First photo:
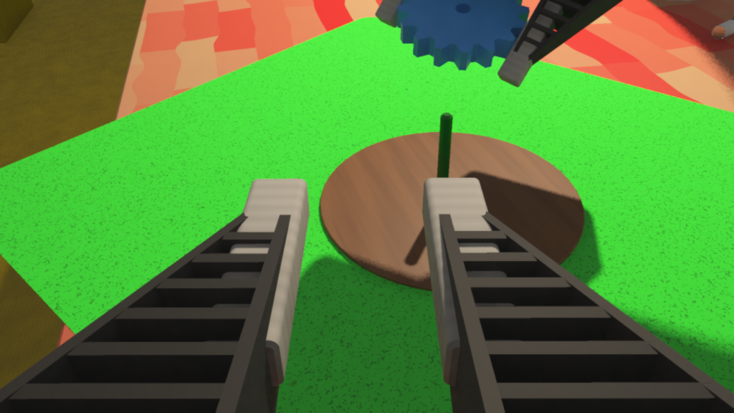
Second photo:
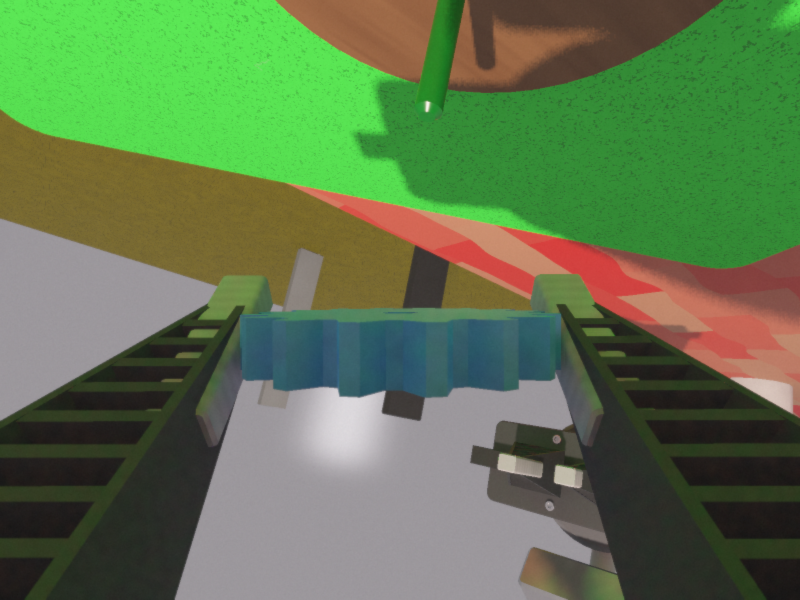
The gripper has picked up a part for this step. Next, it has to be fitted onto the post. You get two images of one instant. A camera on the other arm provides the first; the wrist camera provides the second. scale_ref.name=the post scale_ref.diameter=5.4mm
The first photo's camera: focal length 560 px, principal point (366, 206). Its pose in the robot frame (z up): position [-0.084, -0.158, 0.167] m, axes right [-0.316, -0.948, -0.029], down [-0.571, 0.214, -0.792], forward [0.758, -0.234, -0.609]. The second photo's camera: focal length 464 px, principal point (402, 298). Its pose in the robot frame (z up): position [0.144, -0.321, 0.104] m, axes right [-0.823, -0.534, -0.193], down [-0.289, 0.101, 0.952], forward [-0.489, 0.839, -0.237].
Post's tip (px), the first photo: (446, 114)
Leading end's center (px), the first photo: (460, 26)
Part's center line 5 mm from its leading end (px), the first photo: (462, 15)
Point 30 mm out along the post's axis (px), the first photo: (451, 45)
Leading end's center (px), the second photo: (400, 312)
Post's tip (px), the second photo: (426, 116)
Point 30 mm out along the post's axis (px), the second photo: (394, 269)
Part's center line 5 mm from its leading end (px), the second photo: (400, 343)
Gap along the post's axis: 37.6 mm
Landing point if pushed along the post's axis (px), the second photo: (440, 111)
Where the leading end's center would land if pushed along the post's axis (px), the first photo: (454, 113)
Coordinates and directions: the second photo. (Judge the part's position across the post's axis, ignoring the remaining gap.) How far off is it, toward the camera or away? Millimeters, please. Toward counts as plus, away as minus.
+2.3 mm
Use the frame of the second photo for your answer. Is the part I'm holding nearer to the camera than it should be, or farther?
It's nearer than it should be.
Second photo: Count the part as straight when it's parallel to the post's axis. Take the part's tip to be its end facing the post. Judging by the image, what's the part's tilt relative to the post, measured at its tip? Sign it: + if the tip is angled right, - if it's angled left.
-12°
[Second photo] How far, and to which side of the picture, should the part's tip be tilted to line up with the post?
12° to the right
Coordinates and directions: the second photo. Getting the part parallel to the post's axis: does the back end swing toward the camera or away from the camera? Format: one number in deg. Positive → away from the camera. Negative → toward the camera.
-14
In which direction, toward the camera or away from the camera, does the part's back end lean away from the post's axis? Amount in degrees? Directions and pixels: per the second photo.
Away, 14°
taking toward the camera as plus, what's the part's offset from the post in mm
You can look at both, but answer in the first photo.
-0.7 mm
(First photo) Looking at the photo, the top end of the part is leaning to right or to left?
right
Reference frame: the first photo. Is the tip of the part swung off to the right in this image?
No.
